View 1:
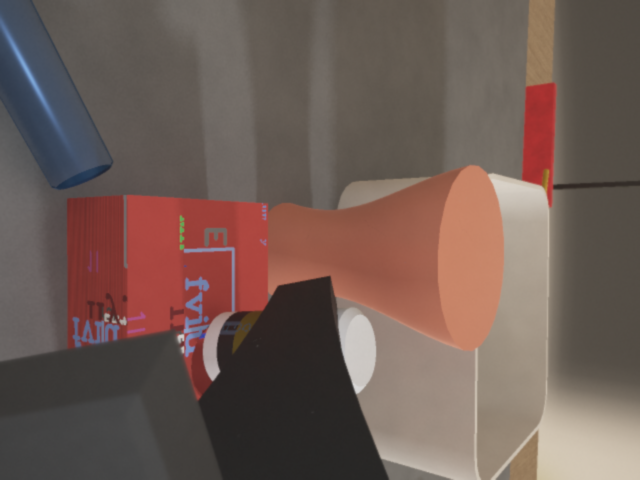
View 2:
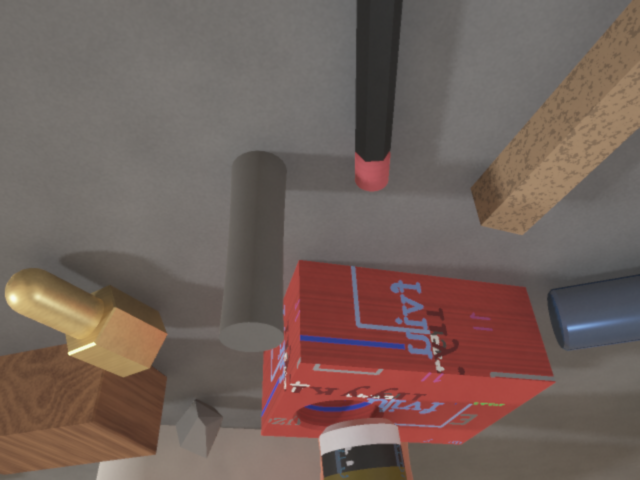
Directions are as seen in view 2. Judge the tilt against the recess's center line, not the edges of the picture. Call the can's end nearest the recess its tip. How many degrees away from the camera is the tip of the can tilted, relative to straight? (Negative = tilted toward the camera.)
-7.8°
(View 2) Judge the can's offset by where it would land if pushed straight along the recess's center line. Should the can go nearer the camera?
No
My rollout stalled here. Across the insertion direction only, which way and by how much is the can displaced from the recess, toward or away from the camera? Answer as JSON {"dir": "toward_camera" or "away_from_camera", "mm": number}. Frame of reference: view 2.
{"dir": "toward_camera", "mm": 1.9}
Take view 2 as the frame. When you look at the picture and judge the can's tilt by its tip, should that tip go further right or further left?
The tip should go further right.
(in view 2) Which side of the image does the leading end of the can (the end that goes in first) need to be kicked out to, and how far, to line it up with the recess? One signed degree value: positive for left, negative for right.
-4.0°
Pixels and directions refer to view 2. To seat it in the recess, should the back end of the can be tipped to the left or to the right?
left
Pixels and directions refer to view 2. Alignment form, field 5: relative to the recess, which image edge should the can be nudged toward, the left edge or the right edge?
Left edge
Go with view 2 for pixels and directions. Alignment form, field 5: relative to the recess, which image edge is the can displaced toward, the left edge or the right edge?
Right edge
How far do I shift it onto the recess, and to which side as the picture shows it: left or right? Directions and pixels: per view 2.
5.5 mm to the left
